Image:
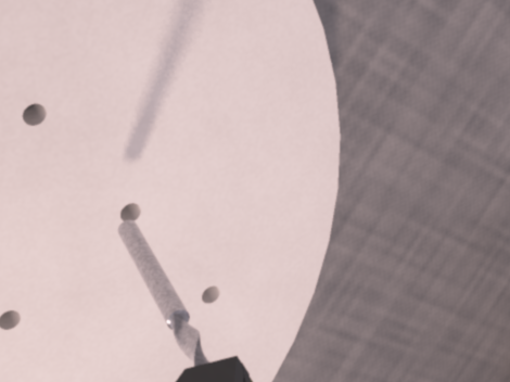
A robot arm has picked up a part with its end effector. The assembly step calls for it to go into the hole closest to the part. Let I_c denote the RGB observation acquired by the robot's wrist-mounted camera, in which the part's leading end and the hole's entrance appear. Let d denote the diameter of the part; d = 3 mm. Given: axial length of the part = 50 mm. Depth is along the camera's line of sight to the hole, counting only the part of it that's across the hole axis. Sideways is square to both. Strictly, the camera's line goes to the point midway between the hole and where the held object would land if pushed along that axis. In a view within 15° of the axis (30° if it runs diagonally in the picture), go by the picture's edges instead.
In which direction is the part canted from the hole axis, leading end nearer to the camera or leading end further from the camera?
Further
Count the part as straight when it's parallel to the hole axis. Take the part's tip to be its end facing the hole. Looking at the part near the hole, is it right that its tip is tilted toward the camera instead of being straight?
No
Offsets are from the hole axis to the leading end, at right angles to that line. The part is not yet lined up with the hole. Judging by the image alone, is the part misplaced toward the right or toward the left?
Toward the left
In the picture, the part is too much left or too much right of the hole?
Too much left
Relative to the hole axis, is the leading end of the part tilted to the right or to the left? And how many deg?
1.3° right
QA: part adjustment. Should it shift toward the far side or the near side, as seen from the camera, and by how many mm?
Far side, 3.5 mm
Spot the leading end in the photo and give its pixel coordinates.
[127, 228]
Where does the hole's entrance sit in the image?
[130, 212]
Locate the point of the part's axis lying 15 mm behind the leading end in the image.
[159, 286]
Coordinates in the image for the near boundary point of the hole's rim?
[126, 205]
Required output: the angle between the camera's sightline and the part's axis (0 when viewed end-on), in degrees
35.9
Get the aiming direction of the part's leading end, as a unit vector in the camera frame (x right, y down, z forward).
[-0.39, -0.30, 0.87]
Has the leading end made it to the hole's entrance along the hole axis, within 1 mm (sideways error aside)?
No
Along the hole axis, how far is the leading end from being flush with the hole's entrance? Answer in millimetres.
7.2 mm
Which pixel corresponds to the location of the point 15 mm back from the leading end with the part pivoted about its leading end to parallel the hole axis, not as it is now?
[163, 286]
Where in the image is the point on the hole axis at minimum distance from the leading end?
[146, 237]
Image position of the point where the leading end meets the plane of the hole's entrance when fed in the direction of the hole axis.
[112, 203]
